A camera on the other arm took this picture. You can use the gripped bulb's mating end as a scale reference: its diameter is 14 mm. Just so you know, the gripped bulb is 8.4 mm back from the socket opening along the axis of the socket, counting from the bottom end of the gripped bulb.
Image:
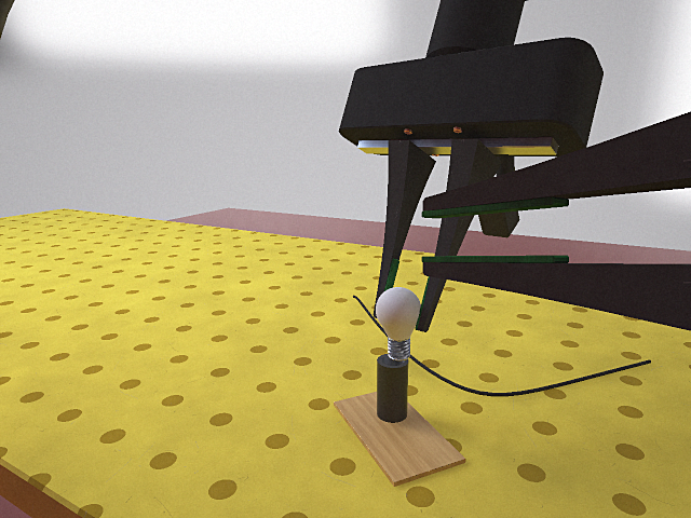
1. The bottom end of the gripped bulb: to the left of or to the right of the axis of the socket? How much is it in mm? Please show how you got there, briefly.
Lower end at (399, 355), socket at (392, 360)
Gap along the axis ≈ 8.4 mm
Pushed straight in, it lands at (399, 367)
Its miss has a component of 6.5 px to the right
Scale that way ≈ 1.61 px/mm
Offset = 6.5 / 1.61 = 4.0 mm
So: right, 4.0 mm
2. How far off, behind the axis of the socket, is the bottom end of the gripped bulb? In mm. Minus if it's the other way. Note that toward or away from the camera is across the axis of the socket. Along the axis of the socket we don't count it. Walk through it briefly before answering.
Lower end at (399, 355), socket at (392, 360)
Gap along the axis ≈ 8.4 mm
Pushed straight in, it lands at (399, 367)
Its miss has a component of 7.3 px toward the viewer
Scale that way ≈ 0.76 px/mm
Offset = 7.3 / 0.76 = 9.6 mm
So: -9.6
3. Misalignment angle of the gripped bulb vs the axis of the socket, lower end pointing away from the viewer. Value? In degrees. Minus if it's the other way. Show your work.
If it were straight, the gripped bulb would be seen about 63° from end-on
It's seen about 61° from end-on
Its tail end leans 63 - 61 = 2° toward the viewer, so its lower end points away from the viewer
So: 2
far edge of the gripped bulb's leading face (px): (399, 350)
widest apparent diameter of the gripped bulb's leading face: 22 px
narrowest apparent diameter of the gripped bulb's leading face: 11 px
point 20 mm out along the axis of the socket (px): (393, 331)
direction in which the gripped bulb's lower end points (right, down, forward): [0.05, 0.95, 0.31]
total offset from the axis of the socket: 10.5 mm
